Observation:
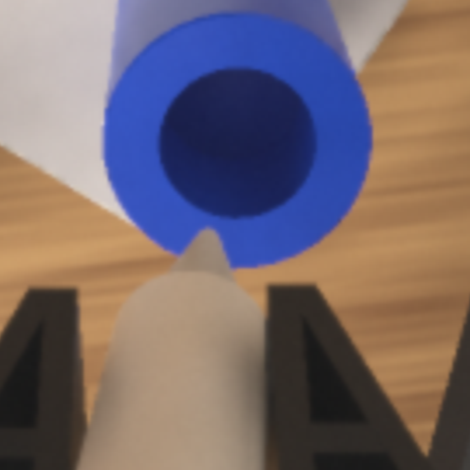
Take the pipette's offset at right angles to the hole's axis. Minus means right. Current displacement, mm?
3.6 mm
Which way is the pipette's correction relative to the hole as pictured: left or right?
Right
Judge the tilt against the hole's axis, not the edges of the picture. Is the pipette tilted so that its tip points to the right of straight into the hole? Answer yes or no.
yes
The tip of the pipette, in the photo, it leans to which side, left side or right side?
right
